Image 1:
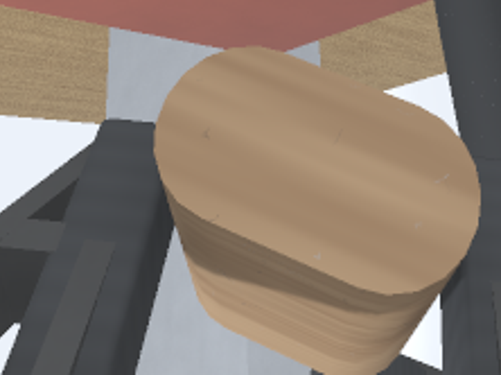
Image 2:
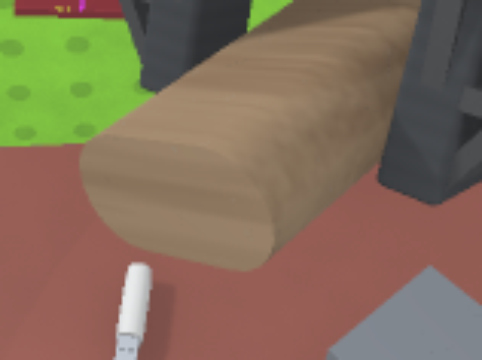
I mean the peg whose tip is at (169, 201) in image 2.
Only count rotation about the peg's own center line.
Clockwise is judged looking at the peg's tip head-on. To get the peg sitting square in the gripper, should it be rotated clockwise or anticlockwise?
clockwise
